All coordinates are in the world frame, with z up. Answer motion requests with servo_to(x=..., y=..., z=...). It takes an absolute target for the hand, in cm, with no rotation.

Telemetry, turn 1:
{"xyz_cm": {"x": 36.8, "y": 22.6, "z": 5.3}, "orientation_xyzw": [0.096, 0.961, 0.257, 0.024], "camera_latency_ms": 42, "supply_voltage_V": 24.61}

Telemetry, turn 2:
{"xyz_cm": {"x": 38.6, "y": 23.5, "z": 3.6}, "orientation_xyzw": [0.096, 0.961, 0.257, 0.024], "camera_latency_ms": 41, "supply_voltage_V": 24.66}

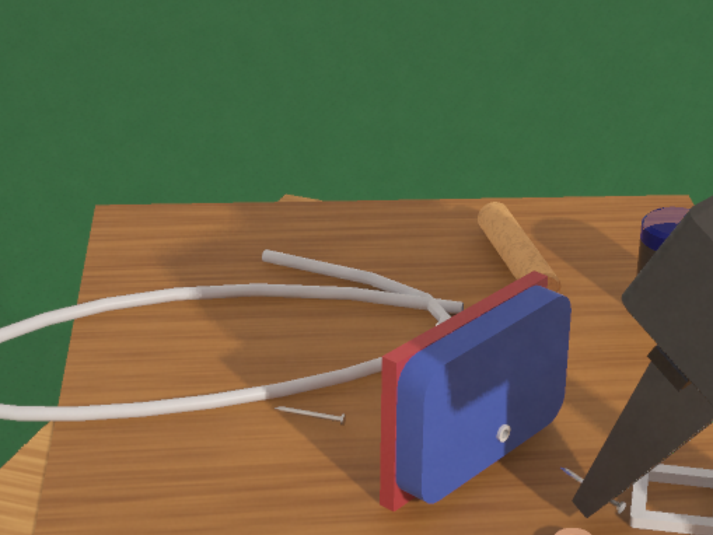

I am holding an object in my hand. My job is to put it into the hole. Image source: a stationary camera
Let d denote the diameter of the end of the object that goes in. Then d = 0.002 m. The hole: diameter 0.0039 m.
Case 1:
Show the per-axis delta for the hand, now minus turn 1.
{"x": 1.8, "y": 0.9, "z": -1.7}

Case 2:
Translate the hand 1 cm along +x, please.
servo_to(x=39.6, y=23.5, z=3.6)
